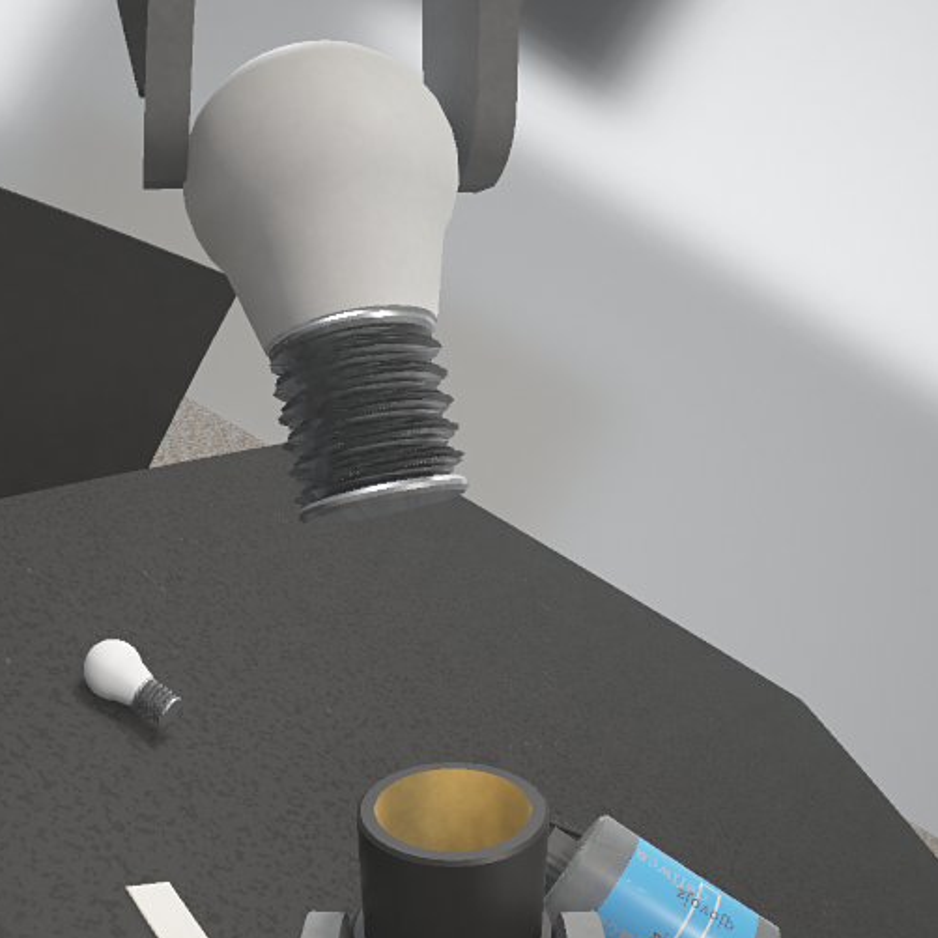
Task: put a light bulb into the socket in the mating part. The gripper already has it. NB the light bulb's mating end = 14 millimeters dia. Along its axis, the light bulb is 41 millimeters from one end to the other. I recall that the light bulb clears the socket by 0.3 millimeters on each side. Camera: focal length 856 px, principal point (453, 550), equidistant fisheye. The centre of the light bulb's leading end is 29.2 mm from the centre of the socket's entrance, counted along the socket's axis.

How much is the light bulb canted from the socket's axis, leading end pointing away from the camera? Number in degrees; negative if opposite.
-16.9
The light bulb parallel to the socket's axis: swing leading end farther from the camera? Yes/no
Yes
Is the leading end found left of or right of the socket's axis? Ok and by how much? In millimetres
Left, 5.4 mm
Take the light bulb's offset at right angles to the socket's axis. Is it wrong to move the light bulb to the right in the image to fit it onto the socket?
No
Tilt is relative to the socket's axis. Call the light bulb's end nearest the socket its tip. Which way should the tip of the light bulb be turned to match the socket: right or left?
Left
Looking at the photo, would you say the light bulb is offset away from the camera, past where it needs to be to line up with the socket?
No
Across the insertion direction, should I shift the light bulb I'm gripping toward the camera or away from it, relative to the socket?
I should shift it away from the camera.
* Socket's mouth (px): (453, 807)
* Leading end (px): (385, 507)
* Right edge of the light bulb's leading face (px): (469, 490)
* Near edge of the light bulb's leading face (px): (375, 501)
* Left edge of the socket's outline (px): (374, 807)
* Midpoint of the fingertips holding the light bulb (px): (320, 183)
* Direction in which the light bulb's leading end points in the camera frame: [0.20, 0.98, -0.02]
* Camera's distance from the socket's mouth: 8.1 cm
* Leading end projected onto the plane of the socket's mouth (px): (394, 828)
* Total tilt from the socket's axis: 20.2°
